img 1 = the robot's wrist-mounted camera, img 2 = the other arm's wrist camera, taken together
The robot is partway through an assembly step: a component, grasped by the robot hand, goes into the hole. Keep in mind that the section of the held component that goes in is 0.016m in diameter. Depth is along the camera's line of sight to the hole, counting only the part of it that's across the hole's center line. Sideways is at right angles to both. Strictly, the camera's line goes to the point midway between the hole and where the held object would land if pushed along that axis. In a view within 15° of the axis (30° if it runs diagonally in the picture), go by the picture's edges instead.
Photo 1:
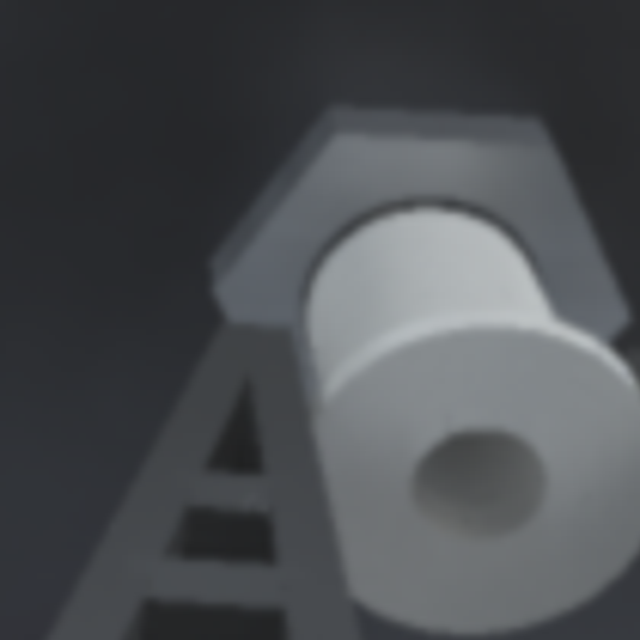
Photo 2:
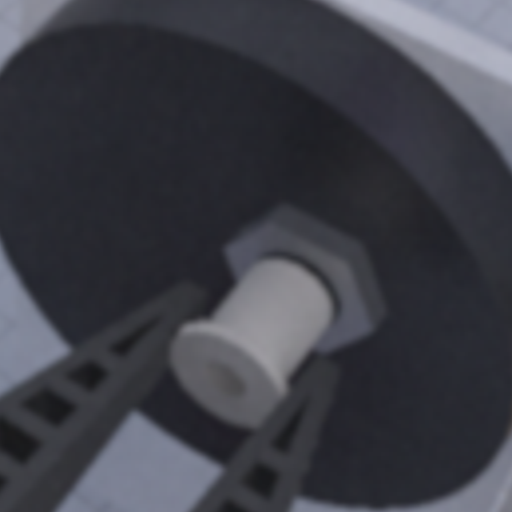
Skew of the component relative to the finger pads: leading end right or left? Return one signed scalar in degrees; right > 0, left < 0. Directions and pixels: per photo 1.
-1
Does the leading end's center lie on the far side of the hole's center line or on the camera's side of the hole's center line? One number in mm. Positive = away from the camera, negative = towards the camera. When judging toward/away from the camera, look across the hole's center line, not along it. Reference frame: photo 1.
-0.4
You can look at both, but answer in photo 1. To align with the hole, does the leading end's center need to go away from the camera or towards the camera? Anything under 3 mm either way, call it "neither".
neither
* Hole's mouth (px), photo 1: (420, 304)
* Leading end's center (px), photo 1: (421, 313)
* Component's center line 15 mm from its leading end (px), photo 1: (459, 427)
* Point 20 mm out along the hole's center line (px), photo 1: (468, 458)
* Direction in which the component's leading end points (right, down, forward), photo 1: [0.06, -0.40, 0.92]
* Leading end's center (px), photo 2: (290, 295)
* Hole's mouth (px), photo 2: (297, 289)
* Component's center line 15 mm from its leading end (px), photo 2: (245, 353)
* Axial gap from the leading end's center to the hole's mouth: 1.9 mm
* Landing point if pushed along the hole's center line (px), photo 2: (296, 287)
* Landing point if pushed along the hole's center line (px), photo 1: (417, 300)
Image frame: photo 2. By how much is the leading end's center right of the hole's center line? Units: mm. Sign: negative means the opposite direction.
-0.3
